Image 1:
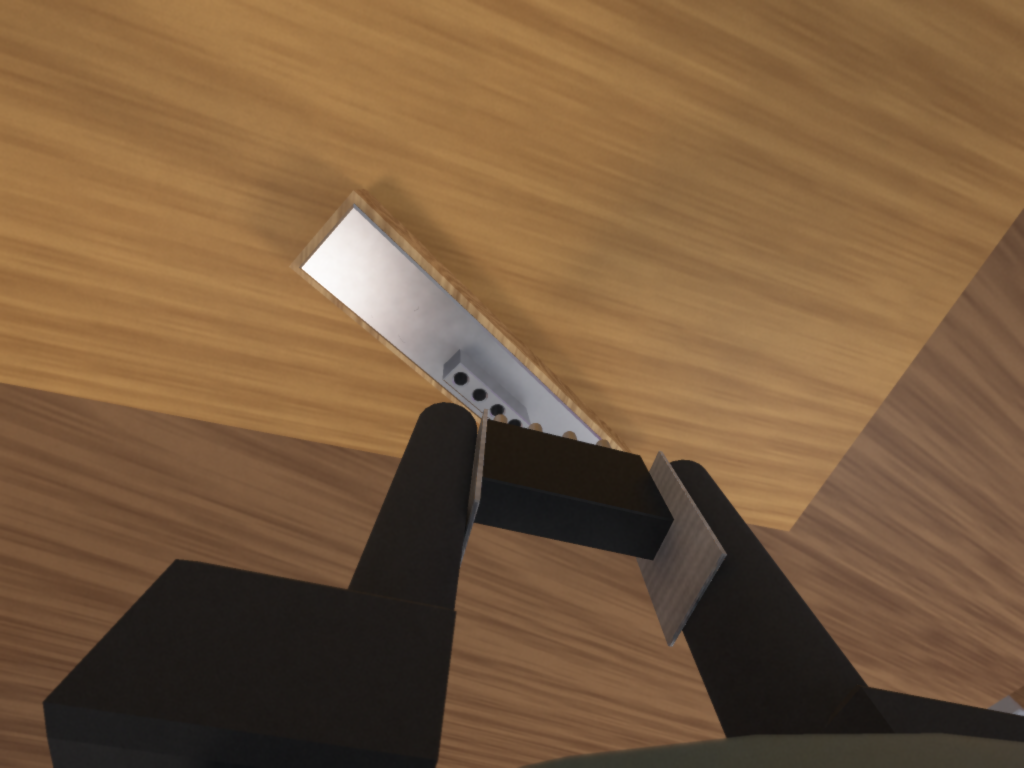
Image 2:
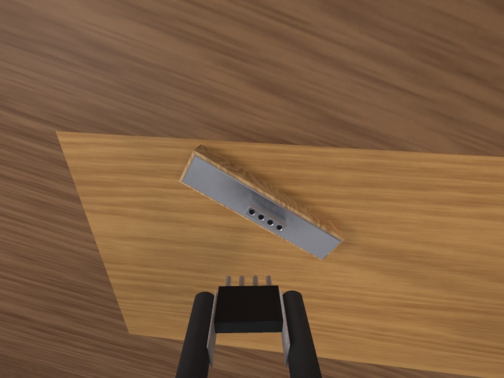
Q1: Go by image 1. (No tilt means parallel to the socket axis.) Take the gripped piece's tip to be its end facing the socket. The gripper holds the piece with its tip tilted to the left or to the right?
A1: The tip is tilted to the right.

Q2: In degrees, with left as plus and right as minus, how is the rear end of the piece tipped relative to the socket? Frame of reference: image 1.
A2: +5°

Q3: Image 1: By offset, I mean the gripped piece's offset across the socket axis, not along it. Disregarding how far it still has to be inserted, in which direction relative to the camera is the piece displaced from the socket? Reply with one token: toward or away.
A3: toward

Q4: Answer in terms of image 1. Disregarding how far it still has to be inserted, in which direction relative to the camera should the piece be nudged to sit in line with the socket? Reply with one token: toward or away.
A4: away

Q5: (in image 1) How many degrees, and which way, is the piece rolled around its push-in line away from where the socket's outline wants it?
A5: 31° counterclockwise.

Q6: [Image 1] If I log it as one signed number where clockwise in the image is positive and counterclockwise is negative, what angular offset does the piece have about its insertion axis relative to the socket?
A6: -31°

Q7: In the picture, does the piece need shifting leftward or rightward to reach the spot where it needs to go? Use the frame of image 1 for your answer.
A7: It needs shifting leftward.

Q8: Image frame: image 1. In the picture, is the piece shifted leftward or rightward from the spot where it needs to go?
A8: It's shifted rightward.

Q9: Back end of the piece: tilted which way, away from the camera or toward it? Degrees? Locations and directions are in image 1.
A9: Toward the camera, 4°

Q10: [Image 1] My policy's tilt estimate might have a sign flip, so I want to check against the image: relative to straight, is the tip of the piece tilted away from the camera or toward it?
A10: The tip is tilted away from the camera.

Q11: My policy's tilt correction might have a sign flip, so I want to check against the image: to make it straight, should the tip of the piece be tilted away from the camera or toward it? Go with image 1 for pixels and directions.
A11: The tip should be tilted toward the camera.
